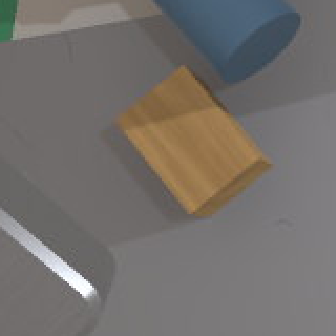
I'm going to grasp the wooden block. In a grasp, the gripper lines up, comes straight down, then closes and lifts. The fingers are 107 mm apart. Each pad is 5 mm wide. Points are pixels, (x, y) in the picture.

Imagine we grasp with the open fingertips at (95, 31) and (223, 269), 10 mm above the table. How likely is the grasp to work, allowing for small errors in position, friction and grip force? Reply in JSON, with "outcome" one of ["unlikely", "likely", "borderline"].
{"outcome": "borderline"}
